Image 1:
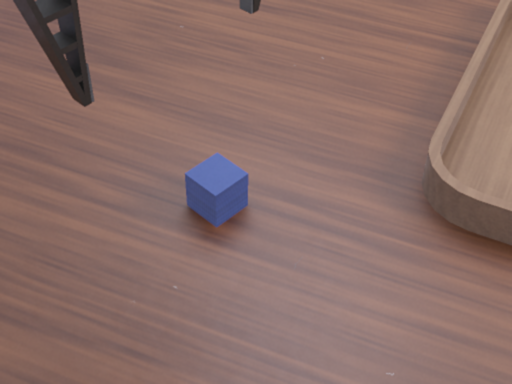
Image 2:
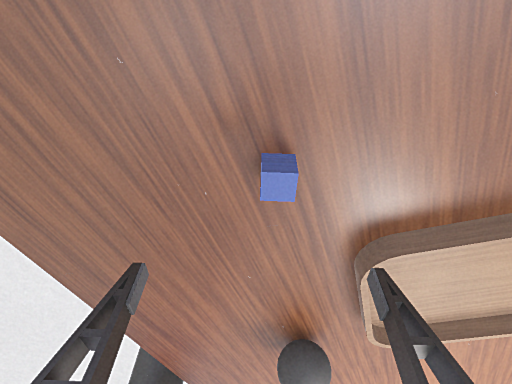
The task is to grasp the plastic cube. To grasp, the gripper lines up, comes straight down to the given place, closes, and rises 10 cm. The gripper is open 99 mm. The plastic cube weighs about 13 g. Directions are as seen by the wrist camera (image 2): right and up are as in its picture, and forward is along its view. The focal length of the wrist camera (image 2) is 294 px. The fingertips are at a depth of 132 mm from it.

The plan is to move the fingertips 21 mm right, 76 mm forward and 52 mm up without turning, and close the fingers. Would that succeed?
Yes

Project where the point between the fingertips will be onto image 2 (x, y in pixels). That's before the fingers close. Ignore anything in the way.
[286, 168]
